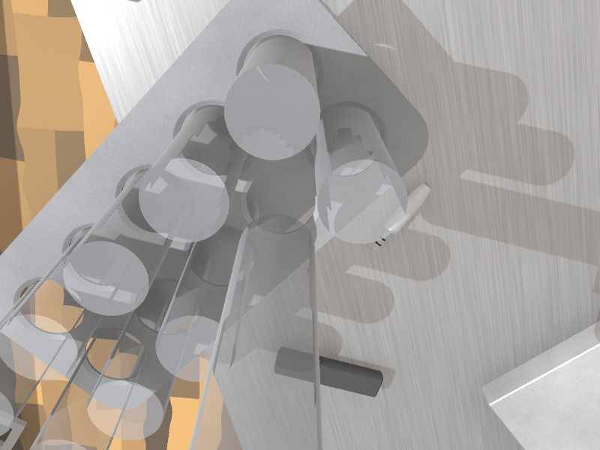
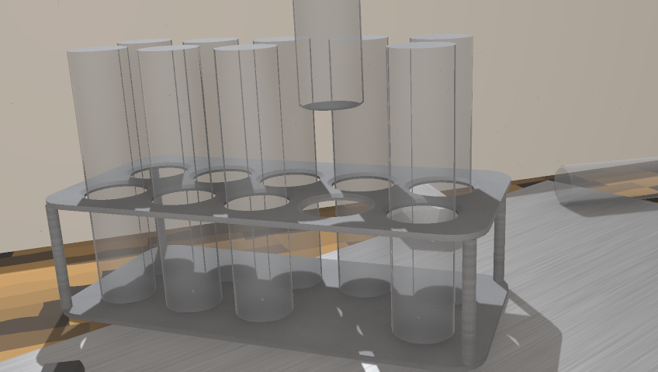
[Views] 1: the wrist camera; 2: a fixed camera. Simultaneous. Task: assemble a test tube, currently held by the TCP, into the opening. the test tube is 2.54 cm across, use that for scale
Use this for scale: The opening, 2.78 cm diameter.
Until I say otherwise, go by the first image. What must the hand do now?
It's lined up and straight, so guide it straight in.
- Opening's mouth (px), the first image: (280, 203)
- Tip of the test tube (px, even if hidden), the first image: (277, 247)
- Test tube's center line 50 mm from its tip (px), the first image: (268, 333)
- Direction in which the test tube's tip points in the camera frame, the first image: [0.01, -0.41, 0.91]
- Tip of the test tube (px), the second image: (331, 105)
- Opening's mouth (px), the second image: (335, 204)
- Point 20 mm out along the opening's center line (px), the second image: (333, 156)
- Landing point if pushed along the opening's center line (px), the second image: (335, 204)
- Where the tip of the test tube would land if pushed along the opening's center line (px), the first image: (280, 203)
